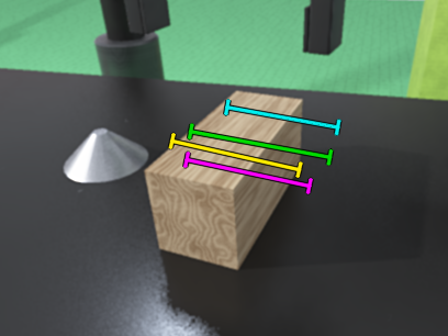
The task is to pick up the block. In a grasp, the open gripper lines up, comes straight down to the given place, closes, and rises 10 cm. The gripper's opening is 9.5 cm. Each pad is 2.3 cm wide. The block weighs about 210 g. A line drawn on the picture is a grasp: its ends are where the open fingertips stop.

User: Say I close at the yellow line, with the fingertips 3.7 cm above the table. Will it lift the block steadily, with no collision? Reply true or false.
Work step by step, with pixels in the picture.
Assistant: Open fingertips: (172, 141) and (299, 169)
Way in: clear.
The fingers overlap it by 1.9 cm from their tips.
Width at the pads: 5.3 cm
Once gripped, the pads press on it head-on.
Weight: about 210 g
Center of mass: (237, 167), 0.1 cm horizontally from the middle of where it's gripped
The pads can hold that.
Answer: true
